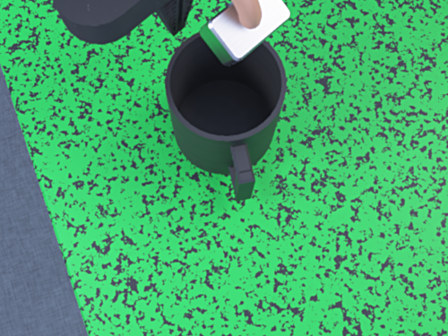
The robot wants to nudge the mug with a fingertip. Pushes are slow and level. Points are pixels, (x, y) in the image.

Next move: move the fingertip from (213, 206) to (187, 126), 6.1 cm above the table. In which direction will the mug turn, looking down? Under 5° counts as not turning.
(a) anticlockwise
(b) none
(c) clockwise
c
